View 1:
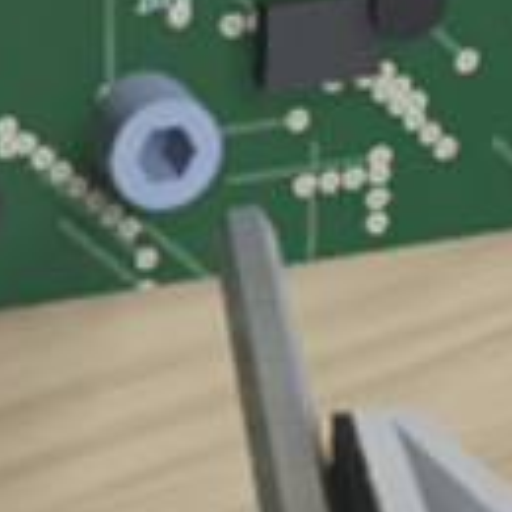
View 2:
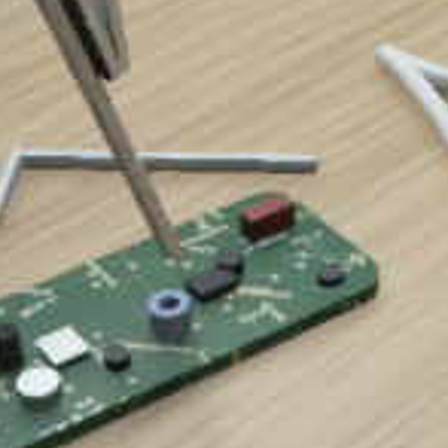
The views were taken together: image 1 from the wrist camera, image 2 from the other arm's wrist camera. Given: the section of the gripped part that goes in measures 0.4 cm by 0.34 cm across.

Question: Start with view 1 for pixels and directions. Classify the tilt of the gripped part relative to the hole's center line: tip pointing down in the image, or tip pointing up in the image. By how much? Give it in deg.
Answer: 3 deg down
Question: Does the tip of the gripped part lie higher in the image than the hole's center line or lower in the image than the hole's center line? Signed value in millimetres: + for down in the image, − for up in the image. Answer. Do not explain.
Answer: 1.2
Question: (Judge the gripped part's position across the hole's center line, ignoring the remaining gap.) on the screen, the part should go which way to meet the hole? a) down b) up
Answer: b
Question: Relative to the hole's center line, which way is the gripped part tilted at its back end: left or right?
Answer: Left
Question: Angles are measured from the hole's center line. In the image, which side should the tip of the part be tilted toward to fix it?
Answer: Left
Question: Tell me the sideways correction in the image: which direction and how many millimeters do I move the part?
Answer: Left, 1.5 mm
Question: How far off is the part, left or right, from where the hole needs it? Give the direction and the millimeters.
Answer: 1.5 mm right
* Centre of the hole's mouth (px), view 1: [166, 154]
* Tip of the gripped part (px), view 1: [242, 232]
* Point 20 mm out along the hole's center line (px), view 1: [269, 268]
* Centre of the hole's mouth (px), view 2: [168, 303]
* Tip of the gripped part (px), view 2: [174, 253]
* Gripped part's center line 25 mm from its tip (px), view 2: [120, 146]
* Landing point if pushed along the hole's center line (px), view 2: [179, 304]
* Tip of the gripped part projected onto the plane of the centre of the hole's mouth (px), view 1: [186, 170]
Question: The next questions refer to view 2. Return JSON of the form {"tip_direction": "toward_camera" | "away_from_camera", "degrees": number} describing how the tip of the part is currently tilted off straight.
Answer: {"tip_direction": "away_from_camera", "degrees": 3}
